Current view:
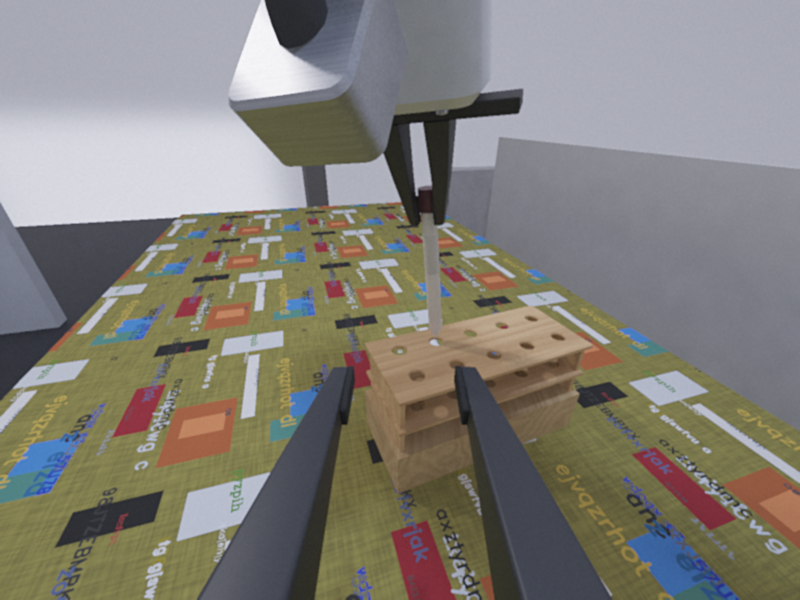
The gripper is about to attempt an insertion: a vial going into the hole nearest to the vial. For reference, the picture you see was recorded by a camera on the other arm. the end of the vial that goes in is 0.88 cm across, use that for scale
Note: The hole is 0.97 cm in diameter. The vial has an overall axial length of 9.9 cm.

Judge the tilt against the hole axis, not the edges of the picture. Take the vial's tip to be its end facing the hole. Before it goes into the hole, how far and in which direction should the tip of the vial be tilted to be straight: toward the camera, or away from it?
2.2° toward the camera
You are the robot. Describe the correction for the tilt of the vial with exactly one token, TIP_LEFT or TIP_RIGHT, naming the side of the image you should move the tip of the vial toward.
TIP_LEFT
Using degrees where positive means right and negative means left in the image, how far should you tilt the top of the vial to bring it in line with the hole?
5.9°
